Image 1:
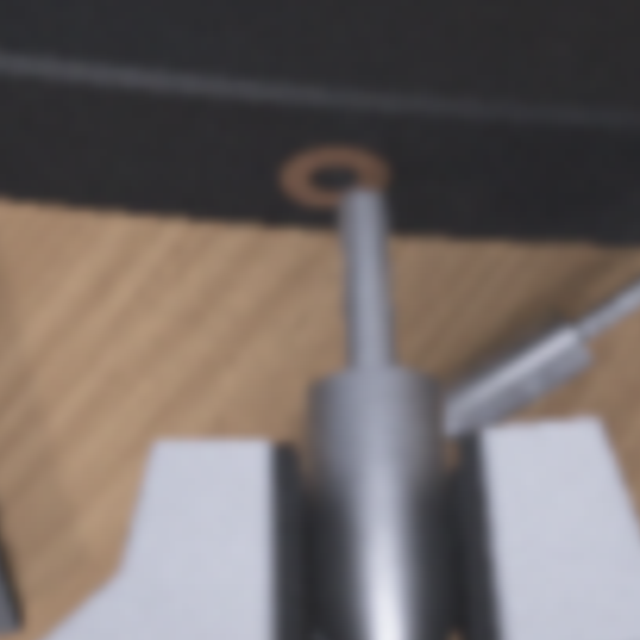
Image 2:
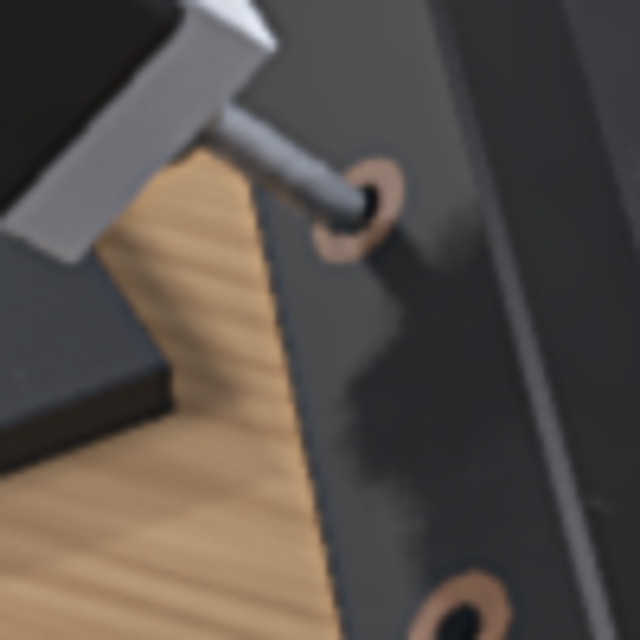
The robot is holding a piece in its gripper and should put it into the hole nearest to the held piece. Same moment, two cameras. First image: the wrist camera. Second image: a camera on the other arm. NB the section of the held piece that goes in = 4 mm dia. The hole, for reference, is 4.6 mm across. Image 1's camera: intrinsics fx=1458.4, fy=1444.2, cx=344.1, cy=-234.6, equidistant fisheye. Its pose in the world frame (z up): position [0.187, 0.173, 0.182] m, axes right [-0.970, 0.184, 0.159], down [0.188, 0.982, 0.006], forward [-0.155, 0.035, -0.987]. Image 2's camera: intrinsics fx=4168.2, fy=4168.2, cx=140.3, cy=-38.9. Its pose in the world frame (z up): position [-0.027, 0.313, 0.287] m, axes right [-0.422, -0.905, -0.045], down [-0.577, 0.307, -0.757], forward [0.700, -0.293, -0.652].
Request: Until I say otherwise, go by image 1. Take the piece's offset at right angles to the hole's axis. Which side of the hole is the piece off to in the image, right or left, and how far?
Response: Right, 2.2 mm
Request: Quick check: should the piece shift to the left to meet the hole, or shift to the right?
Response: It should shift to the left.
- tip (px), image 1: x=362, y=197
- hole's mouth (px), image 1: x=334, y=178
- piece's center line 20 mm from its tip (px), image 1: x=374, y=417
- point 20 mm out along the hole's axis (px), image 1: x=343, y=392
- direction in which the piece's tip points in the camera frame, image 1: [-0.04, -0.67, 0.74]
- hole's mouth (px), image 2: x=359, y=210
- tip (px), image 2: x=350, y=215
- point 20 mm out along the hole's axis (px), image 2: x=179, y=84
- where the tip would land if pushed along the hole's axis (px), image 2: x=367, y=227
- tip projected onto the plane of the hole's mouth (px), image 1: x=361, y=177
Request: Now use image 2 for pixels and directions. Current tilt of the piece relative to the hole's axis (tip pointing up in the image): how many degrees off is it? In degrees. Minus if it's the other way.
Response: 1
